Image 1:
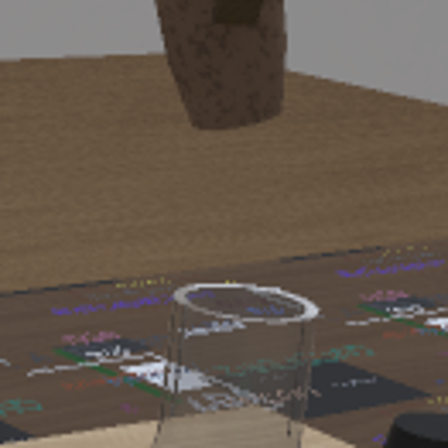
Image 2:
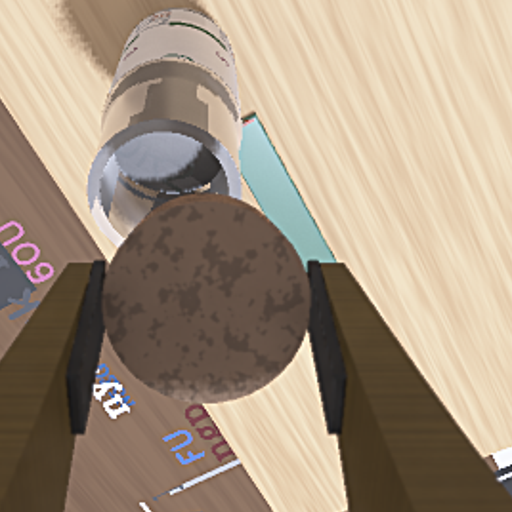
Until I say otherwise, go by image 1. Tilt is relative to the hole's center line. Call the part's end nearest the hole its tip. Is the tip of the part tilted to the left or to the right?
The tip is tilted to the right.

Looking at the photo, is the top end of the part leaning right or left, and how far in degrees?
Left, 15°

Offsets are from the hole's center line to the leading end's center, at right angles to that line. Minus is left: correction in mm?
8.3 mm

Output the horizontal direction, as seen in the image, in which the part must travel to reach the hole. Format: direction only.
right

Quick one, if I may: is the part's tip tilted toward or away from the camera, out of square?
Away

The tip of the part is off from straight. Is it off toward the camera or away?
away

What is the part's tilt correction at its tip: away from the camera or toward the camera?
The tip needs 4° toward the camera.

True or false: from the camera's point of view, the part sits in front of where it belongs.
False

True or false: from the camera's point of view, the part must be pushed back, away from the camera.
False
